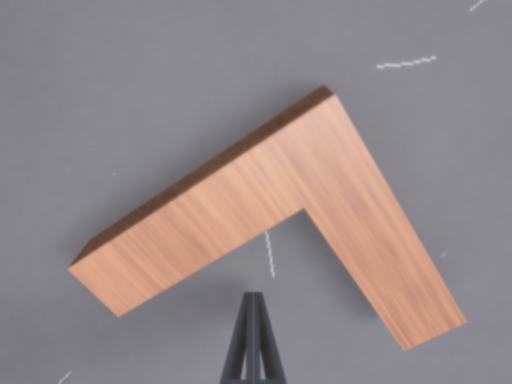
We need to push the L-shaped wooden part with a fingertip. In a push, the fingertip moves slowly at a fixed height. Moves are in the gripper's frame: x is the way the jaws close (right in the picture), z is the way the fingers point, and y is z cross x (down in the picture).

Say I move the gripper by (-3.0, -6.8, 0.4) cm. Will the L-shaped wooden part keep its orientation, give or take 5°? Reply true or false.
false
